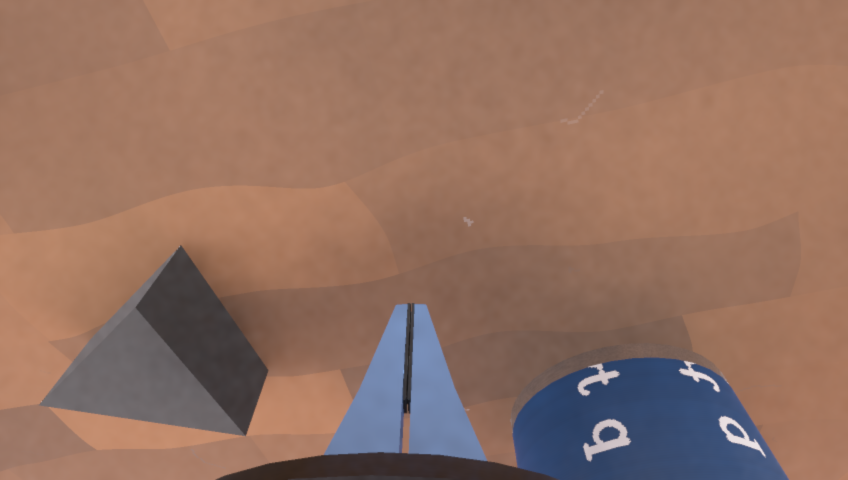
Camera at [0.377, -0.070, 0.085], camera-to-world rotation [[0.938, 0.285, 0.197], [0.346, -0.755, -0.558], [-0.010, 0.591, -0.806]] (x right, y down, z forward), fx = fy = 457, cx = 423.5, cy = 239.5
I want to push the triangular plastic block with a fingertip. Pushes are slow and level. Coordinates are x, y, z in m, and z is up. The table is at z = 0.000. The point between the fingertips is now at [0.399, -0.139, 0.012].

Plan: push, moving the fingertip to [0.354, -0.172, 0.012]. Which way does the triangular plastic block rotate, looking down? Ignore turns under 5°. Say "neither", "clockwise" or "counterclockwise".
neither
